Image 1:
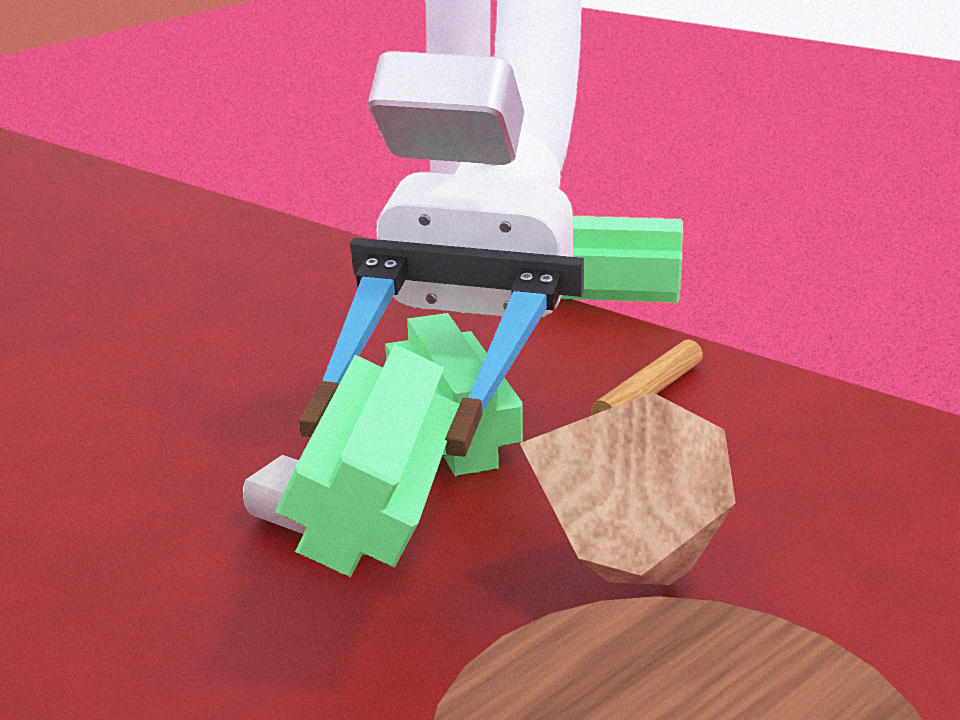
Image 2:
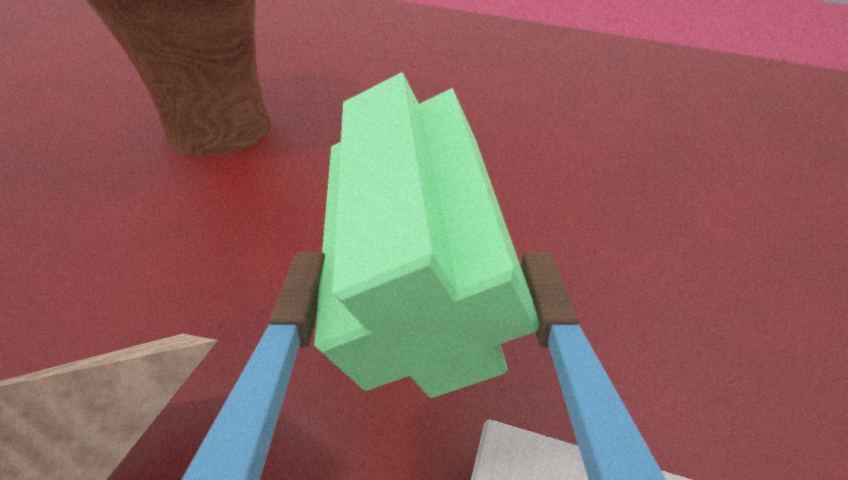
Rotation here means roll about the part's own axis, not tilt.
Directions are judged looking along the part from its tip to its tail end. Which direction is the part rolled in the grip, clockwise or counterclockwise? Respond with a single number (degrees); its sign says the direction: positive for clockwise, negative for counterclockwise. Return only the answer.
24.9
